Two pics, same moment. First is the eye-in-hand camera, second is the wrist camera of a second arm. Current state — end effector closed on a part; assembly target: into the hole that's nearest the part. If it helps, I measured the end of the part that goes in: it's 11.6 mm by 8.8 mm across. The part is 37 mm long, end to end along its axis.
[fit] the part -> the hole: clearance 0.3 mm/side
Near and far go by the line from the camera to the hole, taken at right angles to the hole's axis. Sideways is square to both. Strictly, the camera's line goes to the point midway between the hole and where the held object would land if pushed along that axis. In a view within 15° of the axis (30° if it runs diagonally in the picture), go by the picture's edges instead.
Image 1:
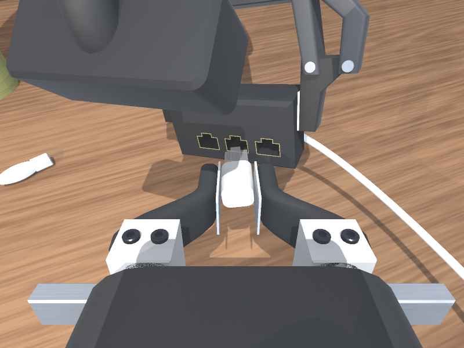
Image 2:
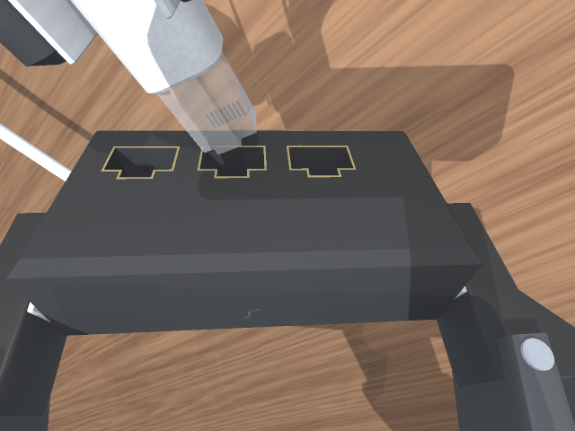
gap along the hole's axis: 3 mm
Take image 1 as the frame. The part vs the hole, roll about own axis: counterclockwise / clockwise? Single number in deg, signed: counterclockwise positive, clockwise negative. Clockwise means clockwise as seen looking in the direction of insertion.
-1
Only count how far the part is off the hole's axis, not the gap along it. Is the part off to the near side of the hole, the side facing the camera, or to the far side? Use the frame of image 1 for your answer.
far
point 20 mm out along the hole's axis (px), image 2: (224, 50)
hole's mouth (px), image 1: (236, 145)
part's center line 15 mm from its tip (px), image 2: (186, 66)
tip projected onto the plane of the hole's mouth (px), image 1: (238, 152)
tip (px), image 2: (230, 133)
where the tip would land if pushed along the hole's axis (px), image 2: (231, 144)
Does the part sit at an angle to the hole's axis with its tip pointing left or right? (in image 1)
left
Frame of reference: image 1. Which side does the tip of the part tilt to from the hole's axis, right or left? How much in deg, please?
left, 16°
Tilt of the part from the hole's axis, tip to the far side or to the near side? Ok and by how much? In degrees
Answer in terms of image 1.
far side, 20°
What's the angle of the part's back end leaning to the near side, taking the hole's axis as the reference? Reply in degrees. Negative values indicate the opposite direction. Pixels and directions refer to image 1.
20
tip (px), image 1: (236, 155)
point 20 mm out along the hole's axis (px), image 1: (220, 168)
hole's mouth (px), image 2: (233, 157)
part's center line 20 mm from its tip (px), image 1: (237, 176)
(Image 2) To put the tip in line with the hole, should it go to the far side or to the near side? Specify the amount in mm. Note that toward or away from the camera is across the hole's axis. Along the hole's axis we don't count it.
near side, 5 mm
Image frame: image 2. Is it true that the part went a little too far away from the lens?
Yes
